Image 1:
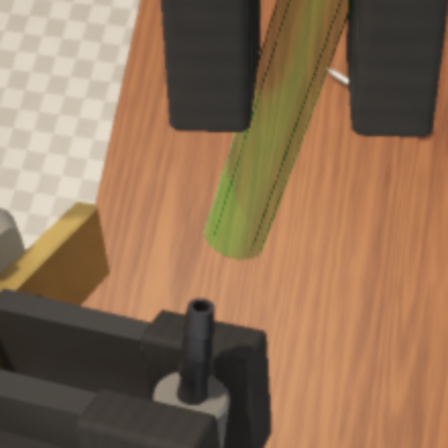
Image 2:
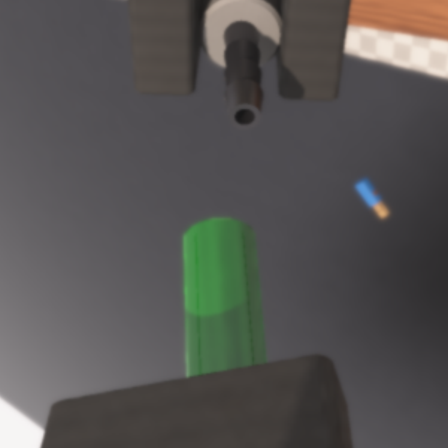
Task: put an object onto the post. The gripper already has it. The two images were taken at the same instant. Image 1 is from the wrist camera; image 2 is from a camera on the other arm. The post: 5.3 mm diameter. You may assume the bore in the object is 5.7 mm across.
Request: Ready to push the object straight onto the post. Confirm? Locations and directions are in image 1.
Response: Not yet. Swing the object's back end 10 degrees left, pivoting on its leading end. Move the object 0.36 cm left and 0.47 cm to the far side. Then push it straight on.
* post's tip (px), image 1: (201, 306)
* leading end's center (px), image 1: (233, 241)
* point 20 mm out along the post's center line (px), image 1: (212, 195)
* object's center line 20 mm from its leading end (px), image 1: (275, 116)
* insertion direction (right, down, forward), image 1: [-0.14, 0.79, 0.60]
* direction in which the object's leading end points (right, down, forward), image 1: [-0.30, 0.75, 0.59]
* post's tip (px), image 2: (244, 116)
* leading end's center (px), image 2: (219, 235)
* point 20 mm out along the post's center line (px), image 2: (249, 233)
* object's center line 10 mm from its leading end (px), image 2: (223, 313)
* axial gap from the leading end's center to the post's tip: 1.60 cm
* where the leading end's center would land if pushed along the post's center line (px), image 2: (219, 146)
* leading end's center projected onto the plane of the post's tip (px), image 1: (222, 328)
